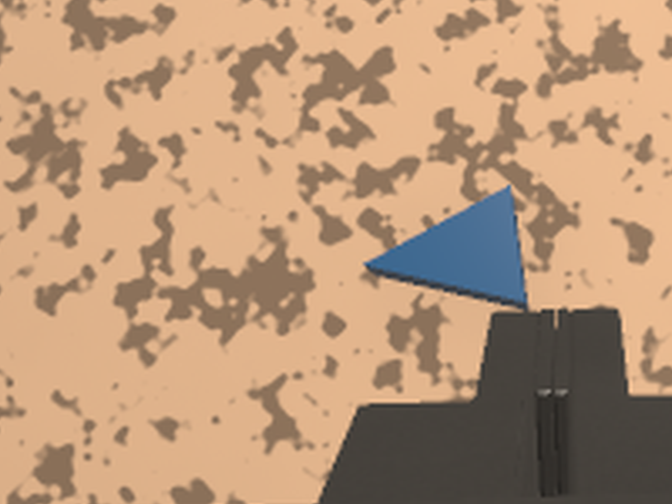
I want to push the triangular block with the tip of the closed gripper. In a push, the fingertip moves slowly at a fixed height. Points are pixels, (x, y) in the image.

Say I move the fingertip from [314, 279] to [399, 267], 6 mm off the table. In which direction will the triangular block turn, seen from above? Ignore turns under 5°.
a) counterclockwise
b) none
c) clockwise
b
